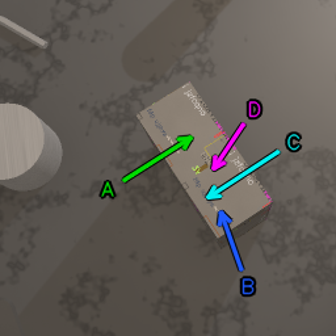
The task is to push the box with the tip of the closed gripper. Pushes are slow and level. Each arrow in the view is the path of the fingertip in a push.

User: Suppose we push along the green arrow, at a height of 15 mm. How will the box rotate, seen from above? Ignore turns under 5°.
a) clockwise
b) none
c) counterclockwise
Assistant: a

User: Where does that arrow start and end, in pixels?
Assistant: From [124, 180] to [190, 138]
